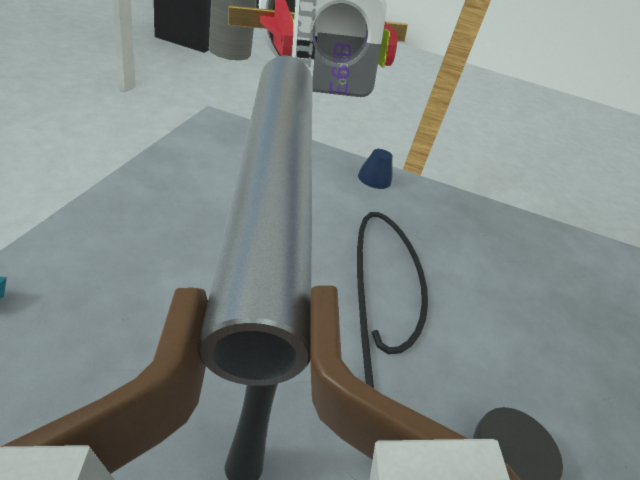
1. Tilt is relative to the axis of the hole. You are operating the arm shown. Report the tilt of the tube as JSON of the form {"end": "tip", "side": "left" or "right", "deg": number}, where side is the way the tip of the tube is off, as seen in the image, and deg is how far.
{"end": "tip", "side": "left", "deg": 3}
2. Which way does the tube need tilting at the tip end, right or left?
Right
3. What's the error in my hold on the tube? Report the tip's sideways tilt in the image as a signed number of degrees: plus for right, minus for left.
-3°
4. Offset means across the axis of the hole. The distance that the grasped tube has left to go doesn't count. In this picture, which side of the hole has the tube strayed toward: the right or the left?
It has strayed toward the left.
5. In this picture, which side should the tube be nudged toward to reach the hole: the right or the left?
It should be nudged toward the right.
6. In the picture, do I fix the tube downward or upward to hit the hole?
Fix it upward in the picture.
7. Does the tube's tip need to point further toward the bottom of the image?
Yes
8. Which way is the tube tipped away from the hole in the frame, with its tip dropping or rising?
rising
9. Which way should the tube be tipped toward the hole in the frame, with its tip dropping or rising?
dropping
